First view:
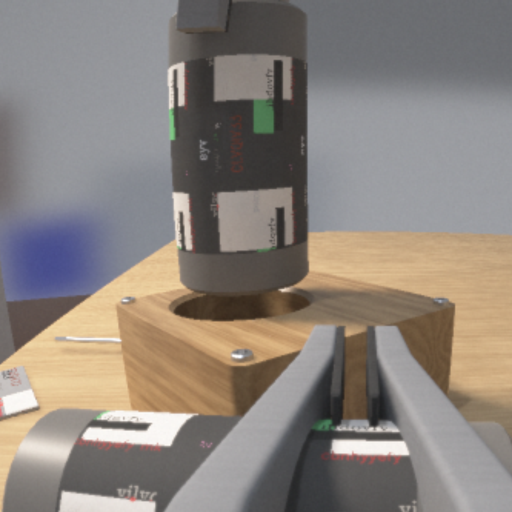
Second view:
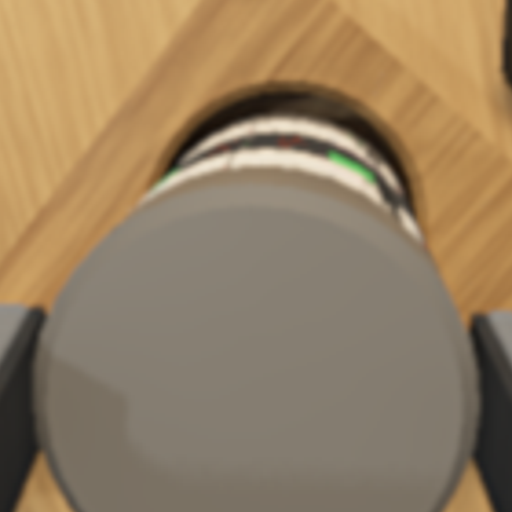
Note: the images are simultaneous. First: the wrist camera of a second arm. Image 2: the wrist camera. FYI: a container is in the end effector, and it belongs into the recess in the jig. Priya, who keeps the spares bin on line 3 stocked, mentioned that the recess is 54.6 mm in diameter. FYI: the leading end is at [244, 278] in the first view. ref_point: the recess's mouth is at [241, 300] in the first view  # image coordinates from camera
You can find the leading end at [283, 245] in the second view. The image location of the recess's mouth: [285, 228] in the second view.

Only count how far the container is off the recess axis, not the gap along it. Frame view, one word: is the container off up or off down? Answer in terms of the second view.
down
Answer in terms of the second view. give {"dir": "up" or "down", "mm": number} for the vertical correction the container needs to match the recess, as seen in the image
{"dir": "up", "mm": 2}
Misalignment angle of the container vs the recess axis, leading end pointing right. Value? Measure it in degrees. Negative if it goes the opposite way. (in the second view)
3
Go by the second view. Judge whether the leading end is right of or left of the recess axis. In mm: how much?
0 mm
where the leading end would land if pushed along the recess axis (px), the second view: [282, 237]
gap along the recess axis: 9 mm
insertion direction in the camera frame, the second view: [0.00, -0.32, 0.95]
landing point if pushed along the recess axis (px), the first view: [245, 300]
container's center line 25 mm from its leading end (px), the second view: [278, 271]
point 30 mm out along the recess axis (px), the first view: [238, 224]
